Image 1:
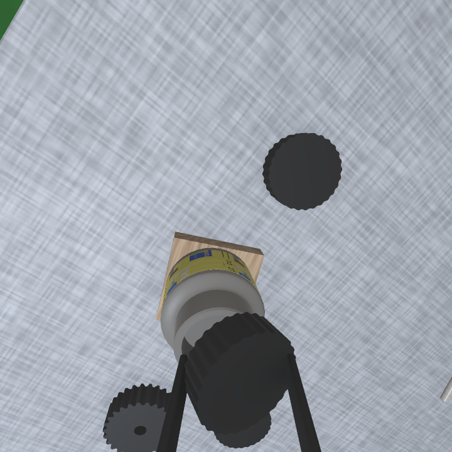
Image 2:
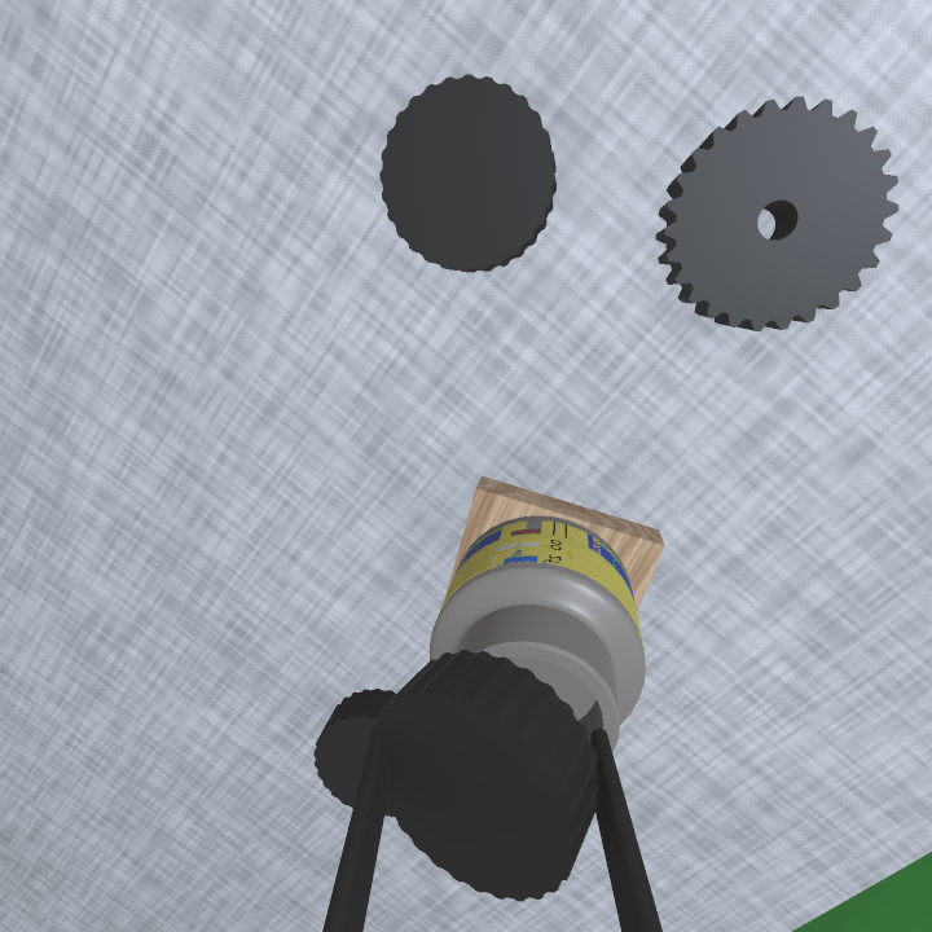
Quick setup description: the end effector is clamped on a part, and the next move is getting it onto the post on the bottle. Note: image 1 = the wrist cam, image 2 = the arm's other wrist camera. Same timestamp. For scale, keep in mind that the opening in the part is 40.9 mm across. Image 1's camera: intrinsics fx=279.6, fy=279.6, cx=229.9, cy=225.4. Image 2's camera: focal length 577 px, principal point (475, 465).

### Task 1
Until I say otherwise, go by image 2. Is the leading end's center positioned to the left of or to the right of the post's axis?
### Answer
left
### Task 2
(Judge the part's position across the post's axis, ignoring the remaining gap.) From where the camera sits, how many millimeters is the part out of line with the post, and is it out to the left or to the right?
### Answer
5.9 mm, to the left
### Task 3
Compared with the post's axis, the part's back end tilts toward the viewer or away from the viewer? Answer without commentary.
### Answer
away
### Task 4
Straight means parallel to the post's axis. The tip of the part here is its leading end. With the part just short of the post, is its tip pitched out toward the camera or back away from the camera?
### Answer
Out toward the camera
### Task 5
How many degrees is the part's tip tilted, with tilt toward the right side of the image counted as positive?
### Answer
20°
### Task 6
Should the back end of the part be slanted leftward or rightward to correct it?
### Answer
It should be slanted rightward.
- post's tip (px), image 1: (217, 346)
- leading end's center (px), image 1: (232, 359)
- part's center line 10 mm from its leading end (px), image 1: (244, 375)
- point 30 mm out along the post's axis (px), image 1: (225, 405)
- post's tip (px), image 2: (528, 721)
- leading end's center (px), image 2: (497, 746)
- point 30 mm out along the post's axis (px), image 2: (516, 844)
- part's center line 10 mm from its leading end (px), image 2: (474, 780)
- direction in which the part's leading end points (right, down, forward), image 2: [0.49, -0.27, 0.83]
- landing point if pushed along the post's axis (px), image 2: (502, 717)
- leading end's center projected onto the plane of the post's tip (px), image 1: (230, 345)
